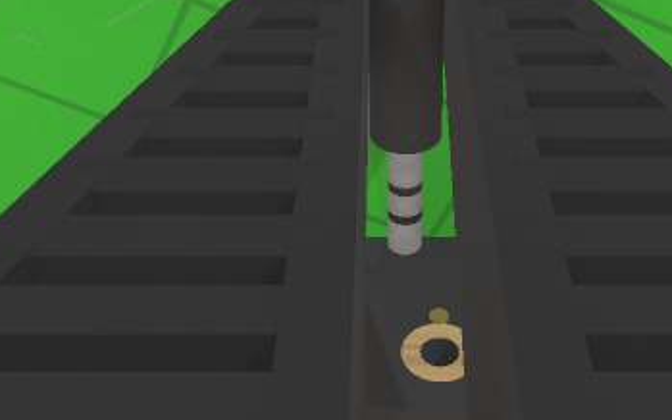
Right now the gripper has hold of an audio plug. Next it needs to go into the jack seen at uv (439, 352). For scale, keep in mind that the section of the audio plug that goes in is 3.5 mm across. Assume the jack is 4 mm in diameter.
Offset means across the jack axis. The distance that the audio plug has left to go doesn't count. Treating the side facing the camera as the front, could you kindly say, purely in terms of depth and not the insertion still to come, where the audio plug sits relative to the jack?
Behind it

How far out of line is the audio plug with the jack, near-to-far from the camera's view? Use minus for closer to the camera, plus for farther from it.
+7 mm

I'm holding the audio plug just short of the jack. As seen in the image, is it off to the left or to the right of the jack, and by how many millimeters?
To the left, 4 mm

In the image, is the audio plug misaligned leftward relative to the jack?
Yes

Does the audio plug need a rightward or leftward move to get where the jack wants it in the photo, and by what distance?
Rightward, 4 mm

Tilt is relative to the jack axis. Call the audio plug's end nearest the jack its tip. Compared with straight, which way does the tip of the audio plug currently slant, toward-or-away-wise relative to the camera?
Toward the camera
